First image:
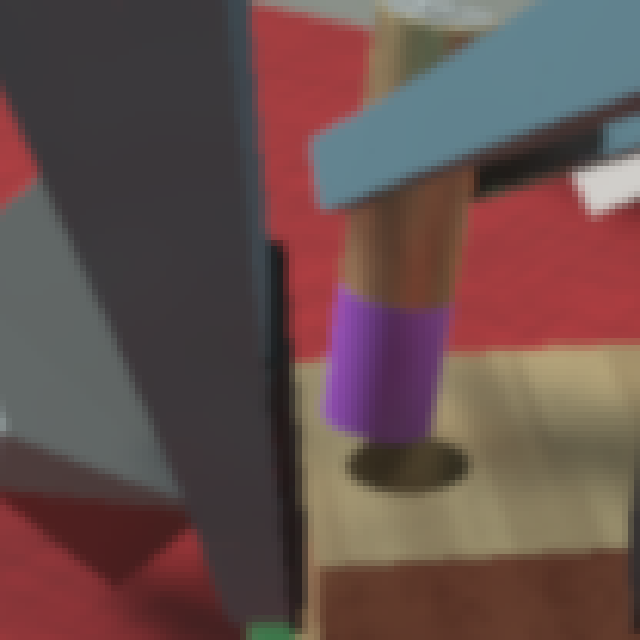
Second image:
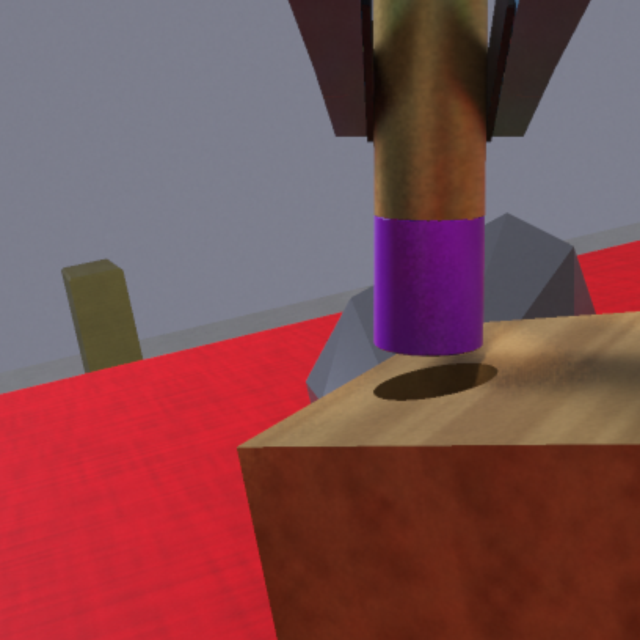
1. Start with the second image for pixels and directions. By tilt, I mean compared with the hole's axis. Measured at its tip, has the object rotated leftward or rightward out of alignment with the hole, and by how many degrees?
Leftward, 10°
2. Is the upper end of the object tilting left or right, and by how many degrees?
Right, 10 degrees
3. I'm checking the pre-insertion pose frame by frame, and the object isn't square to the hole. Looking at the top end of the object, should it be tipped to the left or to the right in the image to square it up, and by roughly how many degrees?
To the left, about 10°
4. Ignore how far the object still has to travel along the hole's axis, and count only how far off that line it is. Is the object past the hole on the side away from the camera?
Yes
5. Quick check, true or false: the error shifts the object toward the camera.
False
